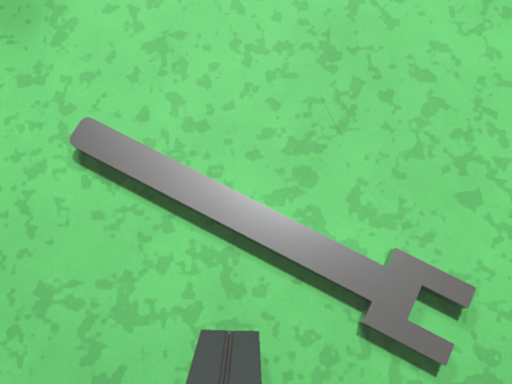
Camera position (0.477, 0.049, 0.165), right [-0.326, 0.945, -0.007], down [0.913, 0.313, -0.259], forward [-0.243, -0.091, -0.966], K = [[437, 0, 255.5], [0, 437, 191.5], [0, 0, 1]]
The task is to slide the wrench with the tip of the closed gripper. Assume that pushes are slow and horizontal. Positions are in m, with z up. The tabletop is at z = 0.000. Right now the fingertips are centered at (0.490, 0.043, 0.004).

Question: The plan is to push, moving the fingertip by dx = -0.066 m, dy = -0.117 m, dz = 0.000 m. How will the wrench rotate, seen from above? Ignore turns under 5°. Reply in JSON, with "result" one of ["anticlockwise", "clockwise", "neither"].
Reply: {"result": "neither"}
